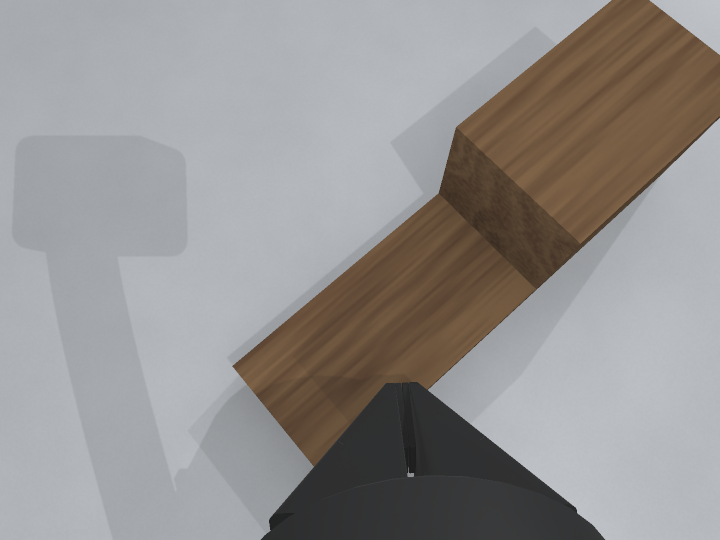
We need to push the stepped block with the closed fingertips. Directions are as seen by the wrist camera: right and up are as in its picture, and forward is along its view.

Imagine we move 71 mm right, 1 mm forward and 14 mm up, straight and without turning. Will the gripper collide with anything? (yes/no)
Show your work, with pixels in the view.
Path of the gripper's tip: [401, 395] to [651, 344]
Height above the table: 20 mm to 22 mm
Nothing is in the way.
Answer: no

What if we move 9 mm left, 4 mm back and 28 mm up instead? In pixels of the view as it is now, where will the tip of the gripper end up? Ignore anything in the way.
[369, 295]

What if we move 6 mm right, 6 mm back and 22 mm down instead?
[425, 479]

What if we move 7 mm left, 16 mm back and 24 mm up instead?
[376, 314]
